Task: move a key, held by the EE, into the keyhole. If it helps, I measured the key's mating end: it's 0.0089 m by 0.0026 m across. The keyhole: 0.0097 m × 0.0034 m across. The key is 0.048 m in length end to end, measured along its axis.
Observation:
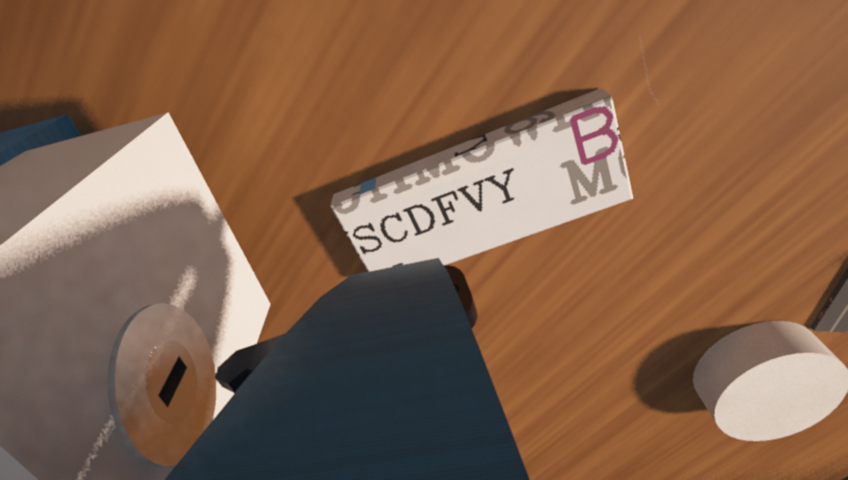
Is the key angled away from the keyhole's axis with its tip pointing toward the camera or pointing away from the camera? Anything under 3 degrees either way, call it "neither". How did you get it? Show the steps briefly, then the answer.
If it were straight, the key would be seen about 60° from end-on
It's seen about 64° from end-on
Its tail end leans 64 - 60 = 4° away from the camera, so its tip points toward the camera
Answer: toward
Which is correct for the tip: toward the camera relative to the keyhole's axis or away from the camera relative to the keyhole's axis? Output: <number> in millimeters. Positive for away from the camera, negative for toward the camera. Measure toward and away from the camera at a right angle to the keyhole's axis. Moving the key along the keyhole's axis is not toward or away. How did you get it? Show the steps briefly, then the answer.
Tip at (219, 377), keyhole at (173, 380)
Gap along the axis ≈ 8.5 mm
Pushed straight in, it lands at (176, 386)
Its miss has a component of 3.1 px away from the camera
Scale that way ≈ 3.44 px/mm
Offset = 3.1 / 3.44 = 0.9 mm
Answer: 0.9
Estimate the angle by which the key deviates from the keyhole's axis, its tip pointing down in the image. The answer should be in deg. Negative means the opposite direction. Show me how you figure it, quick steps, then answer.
Tip at (219, 377)
30 mm back along its center line: (374, 324)
If it were straight, that would be at (377, 343)
The difference has a component of 19.9 px up in the image
At about 5.66 px/mm, that's 19.9 / 5.66 = 3.5 mm
Its tail end leans asin(3.5 / 30) = 7° that way, so its tip points down in the image
Answer: 7
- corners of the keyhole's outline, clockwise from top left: (178, 355), (187, 367), (167, 408), (157, 395)
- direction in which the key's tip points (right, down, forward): [-0.95, 0.33, 0.02]
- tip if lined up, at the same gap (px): (216, 371)
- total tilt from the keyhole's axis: 8 degrees
